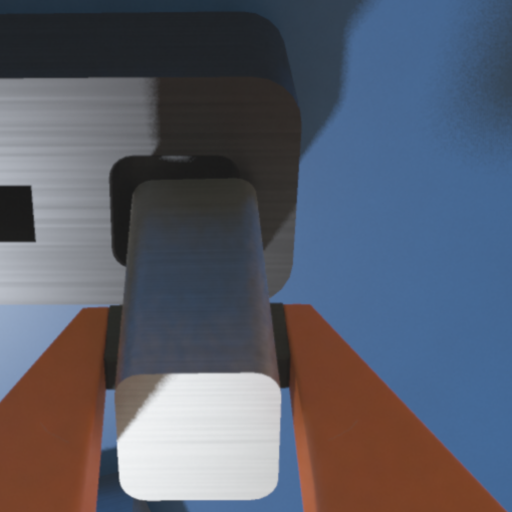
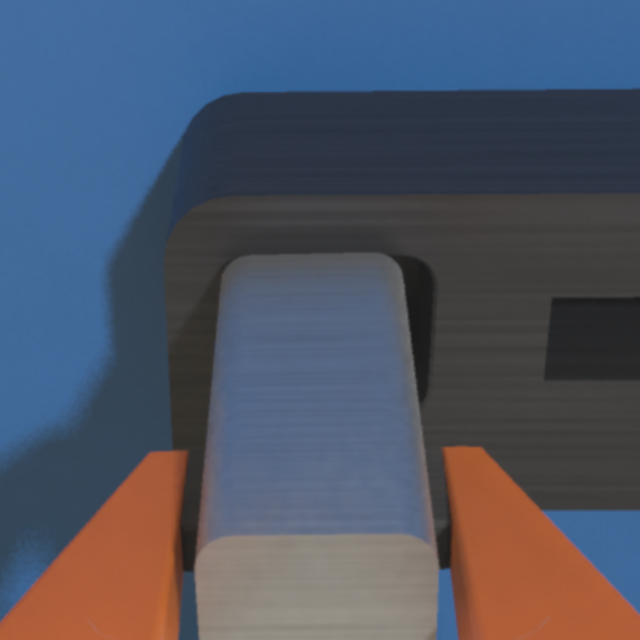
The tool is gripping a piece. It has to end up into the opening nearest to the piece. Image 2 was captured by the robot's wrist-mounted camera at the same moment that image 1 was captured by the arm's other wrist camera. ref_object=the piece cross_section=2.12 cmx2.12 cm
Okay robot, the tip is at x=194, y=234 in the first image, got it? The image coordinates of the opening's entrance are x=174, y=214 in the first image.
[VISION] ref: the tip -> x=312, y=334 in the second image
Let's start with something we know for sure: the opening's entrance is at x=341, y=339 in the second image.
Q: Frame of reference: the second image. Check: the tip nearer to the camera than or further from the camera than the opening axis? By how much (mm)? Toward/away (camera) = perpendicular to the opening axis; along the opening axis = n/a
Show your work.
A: The second image: tip at x=312, y=334, opening at x=341, y=339
The first image: tip at x=194, y=234, opening at x=174, y=214
Let g be the gap along the axis, d the offset away from the second image's camera, and s the offset to the right in the second image
s ≈ -3.5 mm
In the second image it looks -0.8 mm out along the axis: 0.48 g + 0.88 d + 0.02 s = -0.8
In the first image it looks 3.5 mm out along the axis: 0.46 g - 0.88 d + 0.05 s = 3.5
Solving: g = 3.1 mm, d = -2.5 mm
=> Nearer, 2.5 mm
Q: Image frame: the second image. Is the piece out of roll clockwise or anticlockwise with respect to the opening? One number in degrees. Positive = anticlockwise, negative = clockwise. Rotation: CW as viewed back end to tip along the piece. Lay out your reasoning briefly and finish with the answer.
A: Across its tip, its midline runs from x=223, y=336 to x=402, y=333
Matched to the opening, that would run from x=223, y=335 to x=402, y=334
So it's rolled about 1° anticlockwise
=> 1
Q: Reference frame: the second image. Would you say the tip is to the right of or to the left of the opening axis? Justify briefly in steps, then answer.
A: Tip at x=312, y=334, opening at x=341, y=339
Gap along the axis ≈ 3.1 mm
Pushed straight in, it lands at x=312, y=322
Its miss has a component of 28.6 px to the left
Scale that way ≈ 8.27 px/mm
Offset = 28.6 / 8.27 = 3.5 mm
=> Left
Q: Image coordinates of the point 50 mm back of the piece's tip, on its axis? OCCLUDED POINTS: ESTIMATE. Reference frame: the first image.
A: x=197, y=412
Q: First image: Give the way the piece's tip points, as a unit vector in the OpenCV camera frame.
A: [0.04, -0.54, 0.84]
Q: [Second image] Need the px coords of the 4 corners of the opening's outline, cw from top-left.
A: x=250, y=258, x=435, y=258, x=427, y=416, x=253, y=415
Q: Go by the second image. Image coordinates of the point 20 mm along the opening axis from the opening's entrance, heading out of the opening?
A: x=345, y=426
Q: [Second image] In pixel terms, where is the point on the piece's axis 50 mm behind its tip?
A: x=316, y=592
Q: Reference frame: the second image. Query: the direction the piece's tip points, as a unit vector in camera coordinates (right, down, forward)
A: [0.04, -0.54, 0.84]
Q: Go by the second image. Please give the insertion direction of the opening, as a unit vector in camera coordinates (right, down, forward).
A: [0.04, -0.54, 0.84]
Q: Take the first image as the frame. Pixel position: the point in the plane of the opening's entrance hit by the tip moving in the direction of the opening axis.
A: x=194, y=225
